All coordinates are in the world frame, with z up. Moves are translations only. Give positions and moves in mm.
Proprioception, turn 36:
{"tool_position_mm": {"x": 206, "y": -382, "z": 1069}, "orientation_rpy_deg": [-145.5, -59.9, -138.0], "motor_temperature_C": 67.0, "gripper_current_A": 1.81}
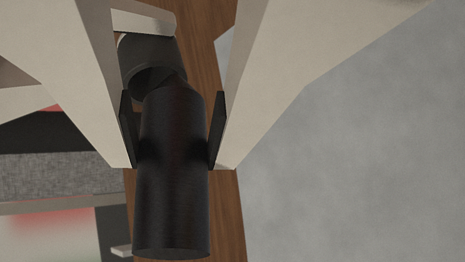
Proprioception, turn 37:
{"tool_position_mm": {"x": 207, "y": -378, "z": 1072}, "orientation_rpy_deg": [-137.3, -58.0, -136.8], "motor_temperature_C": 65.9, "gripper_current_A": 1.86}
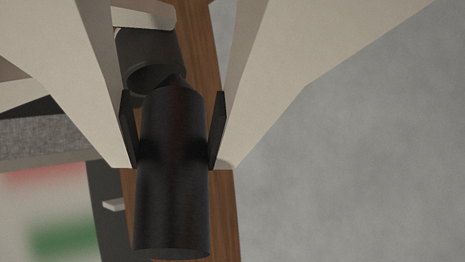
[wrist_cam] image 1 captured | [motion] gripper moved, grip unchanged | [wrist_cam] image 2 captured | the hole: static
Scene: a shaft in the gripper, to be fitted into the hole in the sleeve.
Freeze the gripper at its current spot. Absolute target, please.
{"x": 207, "y": -378, "z": 1072}

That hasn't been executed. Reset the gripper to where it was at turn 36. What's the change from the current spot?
{"x": -1, "y": -4, "z": -3}
